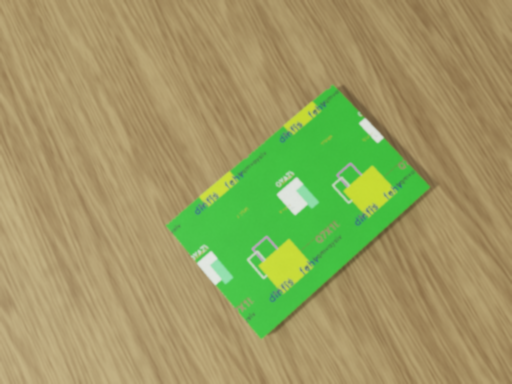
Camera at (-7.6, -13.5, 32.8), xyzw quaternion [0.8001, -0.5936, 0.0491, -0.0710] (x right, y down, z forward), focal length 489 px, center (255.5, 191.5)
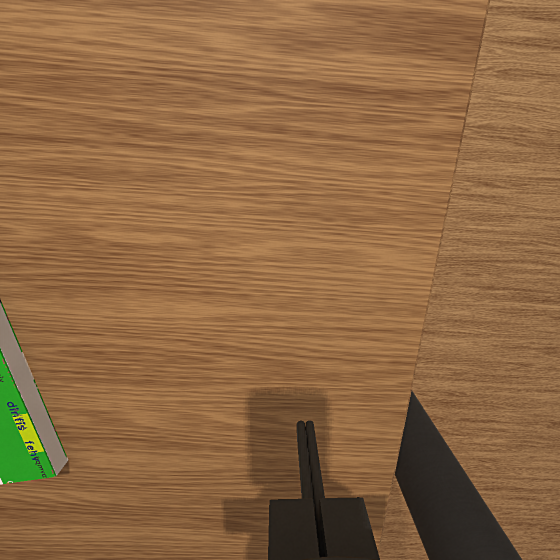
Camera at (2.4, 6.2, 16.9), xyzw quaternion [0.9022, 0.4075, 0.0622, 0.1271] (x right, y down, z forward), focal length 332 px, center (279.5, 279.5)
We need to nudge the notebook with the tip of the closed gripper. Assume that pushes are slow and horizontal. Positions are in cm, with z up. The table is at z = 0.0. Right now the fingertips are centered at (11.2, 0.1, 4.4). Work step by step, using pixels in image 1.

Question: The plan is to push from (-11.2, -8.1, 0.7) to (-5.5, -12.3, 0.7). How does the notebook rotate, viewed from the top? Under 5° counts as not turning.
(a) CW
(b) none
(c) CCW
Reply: Center of mass: (297, 207)
Path: (162, 307) to (251, 240)
Looking along the push, its line passes 0.1 cm left of the center of mass.
That leaves almost no lever to turn it.
Answer: b
